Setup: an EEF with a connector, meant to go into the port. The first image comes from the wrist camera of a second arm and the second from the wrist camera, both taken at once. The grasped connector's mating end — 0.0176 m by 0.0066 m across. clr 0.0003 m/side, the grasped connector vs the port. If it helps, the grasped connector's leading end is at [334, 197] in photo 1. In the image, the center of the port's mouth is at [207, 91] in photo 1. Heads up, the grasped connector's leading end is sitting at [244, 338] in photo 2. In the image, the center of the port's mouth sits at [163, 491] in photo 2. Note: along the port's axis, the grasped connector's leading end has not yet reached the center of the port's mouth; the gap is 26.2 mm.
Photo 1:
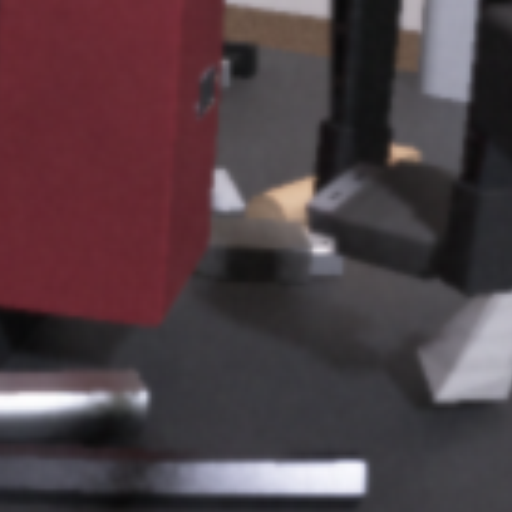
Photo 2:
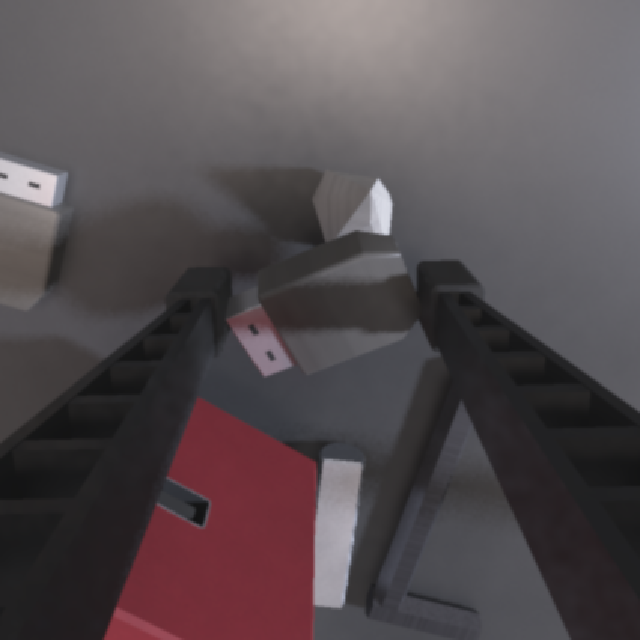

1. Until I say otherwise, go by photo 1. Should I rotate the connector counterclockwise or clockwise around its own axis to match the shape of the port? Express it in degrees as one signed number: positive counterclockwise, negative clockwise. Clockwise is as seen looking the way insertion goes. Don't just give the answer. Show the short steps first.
Across its tip, its midline runs from [332, 182] to [337, 211]
Matched to the port, that would run from [335, 180] to [333, 213]
So it's rolled about 19° counterclockwise
So: -19
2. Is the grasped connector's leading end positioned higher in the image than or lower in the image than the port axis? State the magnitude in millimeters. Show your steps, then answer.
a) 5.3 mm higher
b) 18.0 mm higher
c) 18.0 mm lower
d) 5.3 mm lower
Tip at [334, 197], port at [207, 91]
Gap along the axis ≈ 26.2 mm
Pushed straight in, it lands at [201, 184]
Its miss has a component of 92.9 px down in the image
Scale that way ≈ 5.16 px/mm
Offset = 92.9 / 5.16 = 18.0 mm
So: c
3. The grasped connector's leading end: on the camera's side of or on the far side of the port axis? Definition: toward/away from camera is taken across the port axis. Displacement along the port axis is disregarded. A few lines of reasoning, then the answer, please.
Photo 1: tip at [334, 197], port at [207, 91]
Photo 2: tip at [244, 338], port at [163, 491]
Let g be the gap along the axis, d the offset away from photo 1's camera, and s the offset downward in photo 1
s ≈ 18.0 mm
In photo 1 it looks 26.5 mm out along the axis: 0.99 g + 0.15 d - 0.01 s = 26.5
In photo 2 it looks -3.1 mm across the axis (right is positive): -1.0 d + 0.08 s = -3.1
Solving: g = 26.3 mm, d = 4.5 mm
So: Far side
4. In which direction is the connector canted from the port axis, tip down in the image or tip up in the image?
Up
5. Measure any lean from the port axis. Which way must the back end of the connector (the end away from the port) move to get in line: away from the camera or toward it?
Away from the camera
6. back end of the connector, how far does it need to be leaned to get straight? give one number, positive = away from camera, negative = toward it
+34°
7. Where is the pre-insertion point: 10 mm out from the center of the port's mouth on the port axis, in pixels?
[258, 95]
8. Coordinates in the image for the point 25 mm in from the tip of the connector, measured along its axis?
[440, 223]
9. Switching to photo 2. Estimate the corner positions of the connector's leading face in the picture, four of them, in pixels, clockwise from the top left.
[225, 298], [262, 356], [263, 378], [224, 319]
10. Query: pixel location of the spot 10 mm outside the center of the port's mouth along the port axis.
[189, 451]
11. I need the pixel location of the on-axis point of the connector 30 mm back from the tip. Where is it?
[382, 284]
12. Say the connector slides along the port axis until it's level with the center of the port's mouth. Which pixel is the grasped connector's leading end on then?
[182, 435]
